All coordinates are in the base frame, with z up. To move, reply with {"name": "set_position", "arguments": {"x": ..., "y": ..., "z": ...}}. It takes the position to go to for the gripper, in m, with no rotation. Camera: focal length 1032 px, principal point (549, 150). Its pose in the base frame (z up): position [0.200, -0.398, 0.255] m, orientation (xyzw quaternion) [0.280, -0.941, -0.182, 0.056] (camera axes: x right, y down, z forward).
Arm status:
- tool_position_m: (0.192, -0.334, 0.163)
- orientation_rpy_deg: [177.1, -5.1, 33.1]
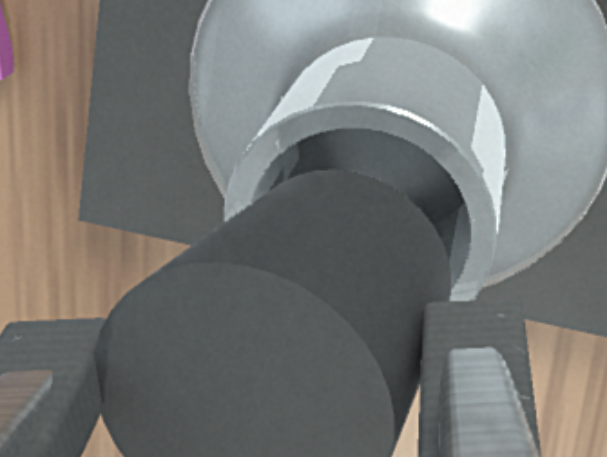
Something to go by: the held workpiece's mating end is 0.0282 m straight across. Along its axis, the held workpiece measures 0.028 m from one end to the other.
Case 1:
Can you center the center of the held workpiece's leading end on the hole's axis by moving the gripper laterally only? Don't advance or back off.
{"name": "set_position", "arguments": {"x": 0.192, "y": -0.334, "z": 0.163}}
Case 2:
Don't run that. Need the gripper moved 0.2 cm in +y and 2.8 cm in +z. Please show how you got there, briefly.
Now at (0.192, -0.334, 0.163)
Move by (0.000, 0.002, 0.028)
x: 0.192 + 0.000 = 0.192
y: -0.334 + 0.002 = -0.332
z: 0.163 + 0.028 = 0.191
Final answer: {"name": "set_position", "arguments": {"x": 0.192, "y": -0.332, "z": 0.191}}
